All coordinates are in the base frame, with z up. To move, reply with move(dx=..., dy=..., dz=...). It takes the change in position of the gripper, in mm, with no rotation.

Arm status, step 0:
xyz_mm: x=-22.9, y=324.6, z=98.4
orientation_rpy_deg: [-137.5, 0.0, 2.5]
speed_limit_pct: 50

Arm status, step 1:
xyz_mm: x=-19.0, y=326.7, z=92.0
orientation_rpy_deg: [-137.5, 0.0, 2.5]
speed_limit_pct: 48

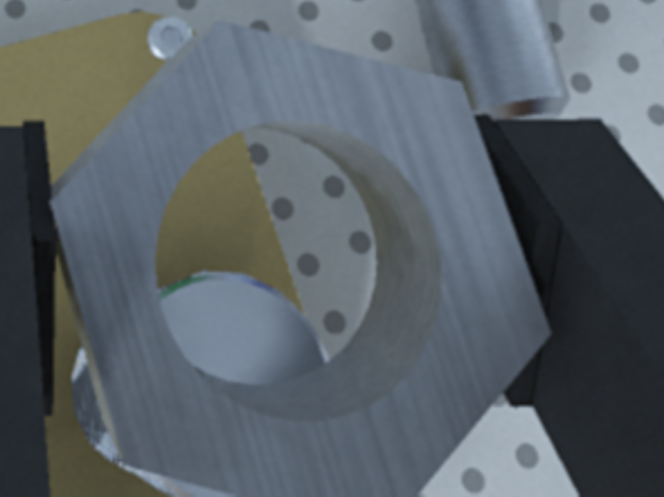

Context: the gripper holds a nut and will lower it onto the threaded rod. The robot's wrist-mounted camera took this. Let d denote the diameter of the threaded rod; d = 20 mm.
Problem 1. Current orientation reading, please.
[-137.5, 0.0, 2.5]
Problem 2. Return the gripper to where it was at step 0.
move(dx=-3.9, dy=-2.1, dz=6.4)
